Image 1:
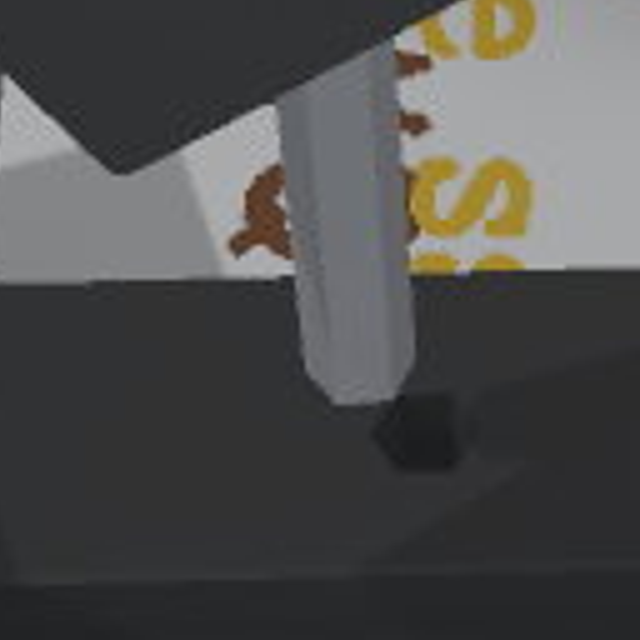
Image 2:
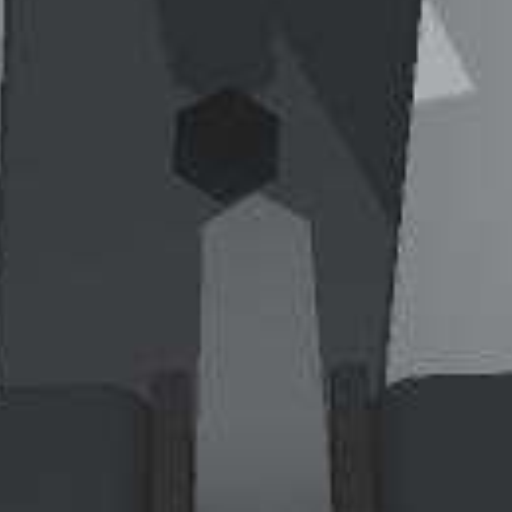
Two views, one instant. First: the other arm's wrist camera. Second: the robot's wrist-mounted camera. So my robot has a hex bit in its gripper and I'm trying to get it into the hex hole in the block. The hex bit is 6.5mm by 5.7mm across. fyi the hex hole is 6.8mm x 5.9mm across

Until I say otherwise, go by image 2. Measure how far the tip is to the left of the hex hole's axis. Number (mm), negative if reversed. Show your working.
Tip at (257, 250), hex hole at (226, 145)
Gap along the axis ≈ 8.6 mm
Pushed straight in, it lands at (256, 207)
Its miss has a component of 29.5 px to the right
Scale that way ≈ 17.73 px/mm
Offset = 29.5 / 17.73 = 1.7 mm
Answer: -1.7
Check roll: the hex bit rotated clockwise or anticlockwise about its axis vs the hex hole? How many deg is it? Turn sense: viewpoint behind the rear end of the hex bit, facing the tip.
Anticlockwise, 6°
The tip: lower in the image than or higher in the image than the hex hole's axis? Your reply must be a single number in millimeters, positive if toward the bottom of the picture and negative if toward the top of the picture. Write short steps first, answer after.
Tip at (257, 250), hex hole at (226, 145)
Gap along the axis ≈ 8.6 mm
Pushed straight in, it lands at (256, 207)
Its miss has a component of 61.6 px toward the bottom of the picture
Scale that way ≈ 17.37 px/mm
Offset = 61.6 / 17.37 = 3.5 mm
Answer: 3.5
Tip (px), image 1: (360, 368)
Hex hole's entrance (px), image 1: (424, 432)
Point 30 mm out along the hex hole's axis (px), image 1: (401, 79)
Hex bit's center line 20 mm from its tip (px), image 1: (339, 127)
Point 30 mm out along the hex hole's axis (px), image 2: (225, 304)
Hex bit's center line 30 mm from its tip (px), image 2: (261, 436)
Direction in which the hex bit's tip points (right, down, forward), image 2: [0.01, -0.41, 0.91]
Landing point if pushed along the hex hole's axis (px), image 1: (369, 459)
